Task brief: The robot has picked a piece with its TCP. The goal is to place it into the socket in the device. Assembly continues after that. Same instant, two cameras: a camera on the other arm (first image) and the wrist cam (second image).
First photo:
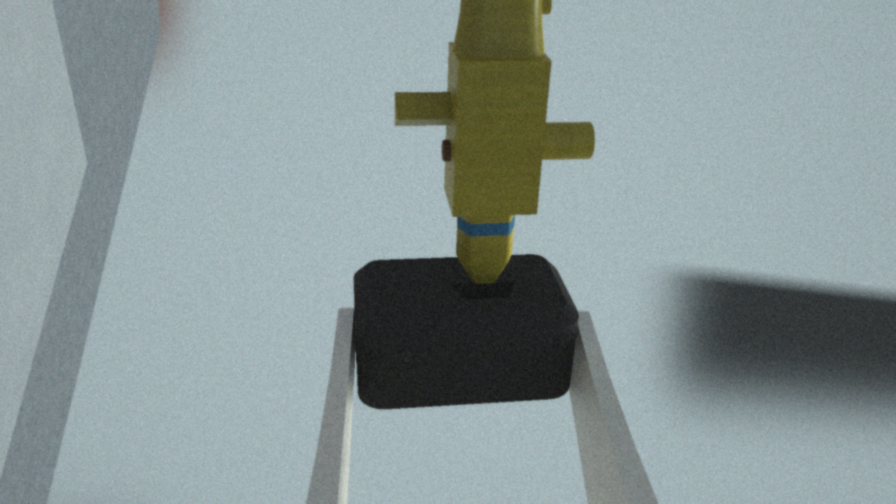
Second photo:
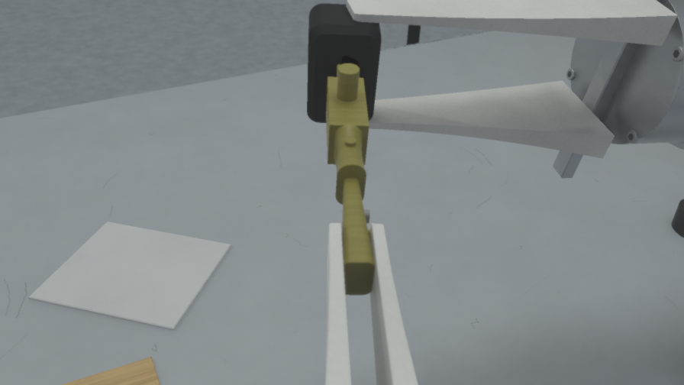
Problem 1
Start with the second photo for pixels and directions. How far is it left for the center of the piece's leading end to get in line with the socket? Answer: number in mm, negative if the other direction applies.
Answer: -2.3

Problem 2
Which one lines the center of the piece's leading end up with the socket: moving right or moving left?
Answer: right

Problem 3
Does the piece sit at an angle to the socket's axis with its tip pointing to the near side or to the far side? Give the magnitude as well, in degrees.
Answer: 0°

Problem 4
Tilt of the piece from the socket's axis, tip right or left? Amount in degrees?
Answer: left, 1°

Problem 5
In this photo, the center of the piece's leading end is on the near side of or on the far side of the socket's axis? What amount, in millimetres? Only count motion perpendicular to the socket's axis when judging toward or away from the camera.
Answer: near side, 0.6 mm

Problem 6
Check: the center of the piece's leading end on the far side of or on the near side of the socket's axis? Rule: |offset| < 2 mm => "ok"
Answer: ok
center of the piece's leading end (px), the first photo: (484, 280)
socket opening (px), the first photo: (484, 288)
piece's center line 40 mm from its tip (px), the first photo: (499, 40)
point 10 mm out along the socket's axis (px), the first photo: (488, 234)
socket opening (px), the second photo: (349, 71)
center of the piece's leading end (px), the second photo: (342, 71)
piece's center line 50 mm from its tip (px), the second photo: (349, 173)
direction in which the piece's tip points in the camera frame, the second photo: [-0.04, -0.67, 0.74]
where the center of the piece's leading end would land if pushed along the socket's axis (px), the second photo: (342, 70)
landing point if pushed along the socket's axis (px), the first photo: (484, 281)
